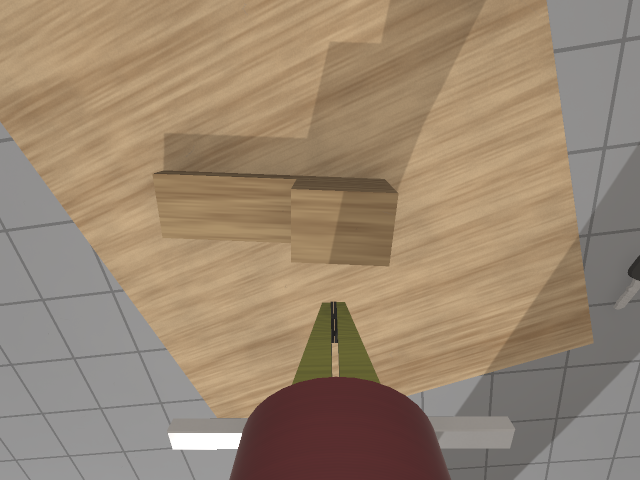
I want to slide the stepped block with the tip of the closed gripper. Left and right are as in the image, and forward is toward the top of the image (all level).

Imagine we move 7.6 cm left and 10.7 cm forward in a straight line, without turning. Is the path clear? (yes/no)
no
